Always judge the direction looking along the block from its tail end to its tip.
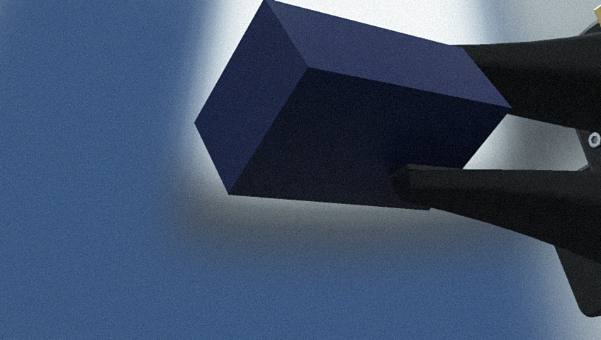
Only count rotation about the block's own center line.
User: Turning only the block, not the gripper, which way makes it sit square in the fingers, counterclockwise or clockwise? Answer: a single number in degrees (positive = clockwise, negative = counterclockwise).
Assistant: -20.0

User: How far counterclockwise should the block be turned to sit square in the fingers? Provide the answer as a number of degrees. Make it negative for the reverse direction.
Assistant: 20.0
